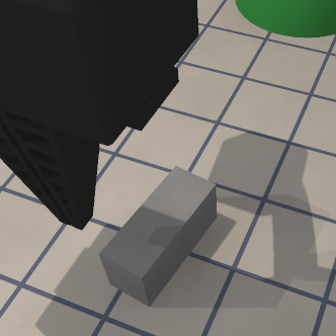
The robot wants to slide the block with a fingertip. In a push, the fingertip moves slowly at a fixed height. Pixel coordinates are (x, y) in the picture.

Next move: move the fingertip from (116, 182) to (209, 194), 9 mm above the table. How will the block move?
It slides, and turns clockwise by about 35° (seen from above).
